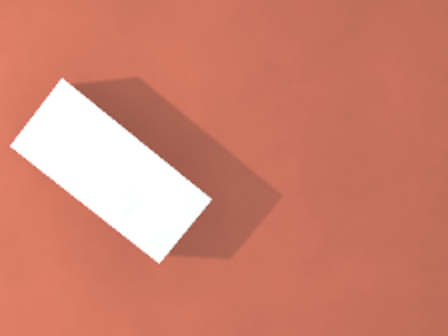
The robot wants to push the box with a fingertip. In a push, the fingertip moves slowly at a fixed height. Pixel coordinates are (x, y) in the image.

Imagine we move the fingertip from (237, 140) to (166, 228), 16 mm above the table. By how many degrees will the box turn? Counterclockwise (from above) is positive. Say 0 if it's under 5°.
-32
